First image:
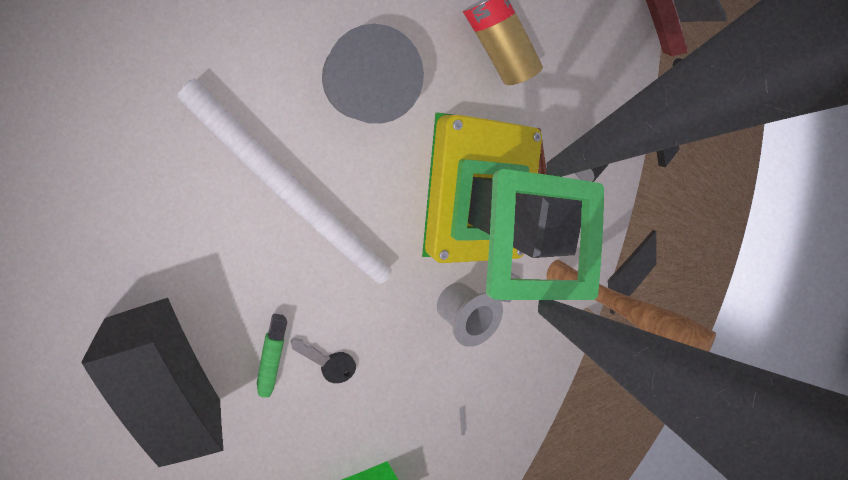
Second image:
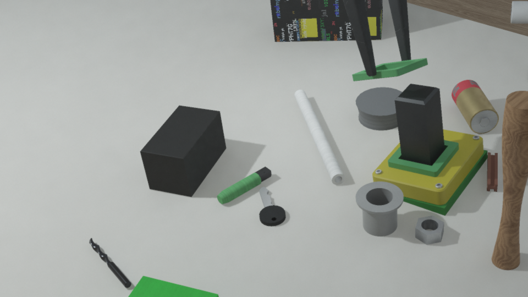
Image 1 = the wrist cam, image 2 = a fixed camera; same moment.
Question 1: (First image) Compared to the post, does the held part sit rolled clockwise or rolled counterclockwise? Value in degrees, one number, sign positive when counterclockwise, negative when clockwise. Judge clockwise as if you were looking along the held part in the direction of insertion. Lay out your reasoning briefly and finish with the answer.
Across its leading end, its midline runs from x=541, y=297 to x=548, y=178
Matched to the post, that would run from x=543, y=297 to x=545, y=177
So it's rolled about 3° clockwise
=> -3
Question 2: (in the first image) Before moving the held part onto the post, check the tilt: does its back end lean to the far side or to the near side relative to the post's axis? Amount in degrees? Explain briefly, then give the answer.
Leading end at x=545, y=237
10 mm back along its center line: x=559, y=238
If it were straight, that would be at x=564, y=246
The difference has a component of 6.2 px to the near side
At about 1.99 px/mm, that's 6.2 / 1.99 = 3.1 mm
Its back end leans asin(3.1 / 10) = 18° that way, so its leading end points to the far side
=> Near side, 18 degrees
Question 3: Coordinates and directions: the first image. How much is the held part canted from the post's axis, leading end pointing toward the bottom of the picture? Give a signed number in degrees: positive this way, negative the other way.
11
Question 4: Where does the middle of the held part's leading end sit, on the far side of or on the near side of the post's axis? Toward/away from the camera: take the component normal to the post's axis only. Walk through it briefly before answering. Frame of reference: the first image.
The first image: leading end at x=545, y=237, post at x=563, y=229
The second image: leading end at x=390, y=73, post at x=416, y=92
Let g be the gap along the axis, d the offset away from the first image's camera, and s the offset downward in the first image
s ≈ 5.6 mm
In the first image it looks -4.8 mm out along the axis: 0.72 g + 0.69 d - 0.02 s = -4.8
In the second image it looks 17.1 mm out along the axis: 0.87 g - 0.36 d - 0.34 s = 17.1
Solving: g = 13.3 mm, d = -20.7 mm
=> Near side
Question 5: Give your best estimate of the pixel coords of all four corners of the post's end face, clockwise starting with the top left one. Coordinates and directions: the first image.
x=548, y=203, x=584, y=205, x=575, y=252, x=540, y=254
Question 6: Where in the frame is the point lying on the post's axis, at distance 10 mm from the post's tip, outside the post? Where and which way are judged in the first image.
x=579, y=236
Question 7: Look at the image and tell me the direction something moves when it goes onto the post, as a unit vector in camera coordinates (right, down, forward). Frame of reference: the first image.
[-0.37, -0.29, 0.88]
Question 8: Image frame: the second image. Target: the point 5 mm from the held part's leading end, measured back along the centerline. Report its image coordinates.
x=389, y=66
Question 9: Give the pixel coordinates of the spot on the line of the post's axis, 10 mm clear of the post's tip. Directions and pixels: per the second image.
x=415, y=80
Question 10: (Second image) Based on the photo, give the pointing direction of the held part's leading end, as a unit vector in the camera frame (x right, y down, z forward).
[0.22, 0.96, 0.18]
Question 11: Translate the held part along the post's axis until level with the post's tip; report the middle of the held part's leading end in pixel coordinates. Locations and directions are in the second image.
x=392, y=87
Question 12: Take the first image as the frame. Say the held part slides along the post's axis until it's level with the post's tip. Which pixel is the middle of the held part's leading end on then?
x=524, y=227
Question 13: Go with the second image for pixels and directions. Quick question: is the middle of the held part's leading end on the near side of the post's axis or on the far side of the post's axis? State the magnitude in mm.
Far side, 11.6 mm
